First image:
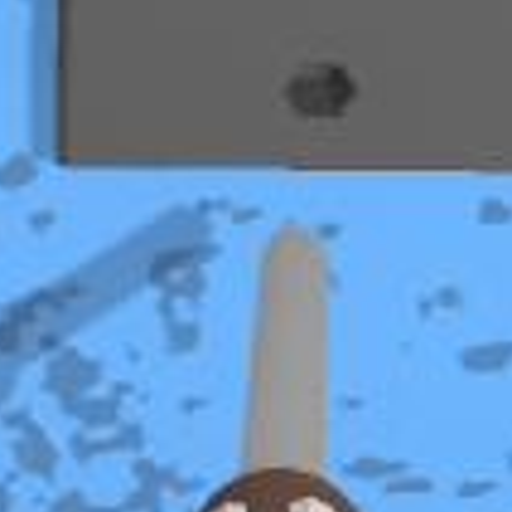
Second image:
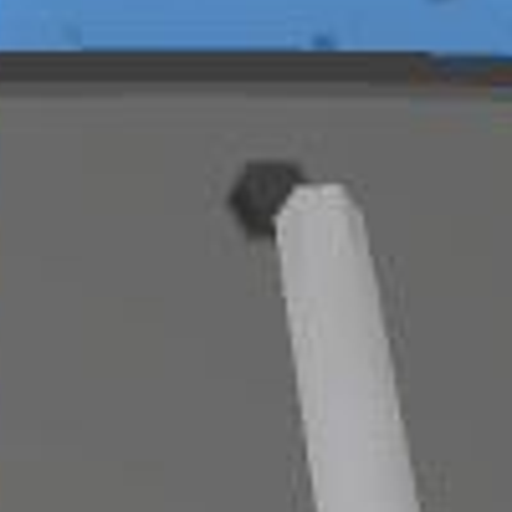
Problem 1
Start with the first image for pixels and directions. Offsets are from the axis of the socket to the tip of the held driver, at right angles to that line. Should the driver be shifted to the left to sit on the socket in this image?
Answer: No
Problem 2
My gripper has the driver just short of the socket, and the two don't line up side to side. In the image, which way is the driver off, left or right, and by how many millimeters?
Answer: Left, 6.6 mm
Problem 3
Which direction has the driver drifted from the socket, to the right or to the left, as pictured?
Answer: It has drifted to the left.
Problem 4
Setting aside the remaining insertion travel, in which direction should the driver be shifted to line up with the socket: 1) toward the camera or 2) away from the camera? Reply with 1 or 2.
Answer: 1
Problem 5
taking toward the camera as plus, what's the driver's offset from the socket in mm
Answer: -4.8 mm
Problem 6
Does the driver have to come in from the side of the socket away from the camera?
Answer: Yes
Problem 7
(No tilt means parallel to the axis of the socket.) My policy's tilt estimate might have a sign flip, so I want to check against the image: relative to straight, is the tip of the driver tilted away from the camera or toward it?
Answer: The tip is tilted away from the camera.
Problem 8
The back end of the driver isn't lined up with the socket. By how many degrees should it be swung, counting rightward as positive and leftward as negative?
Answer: +3°
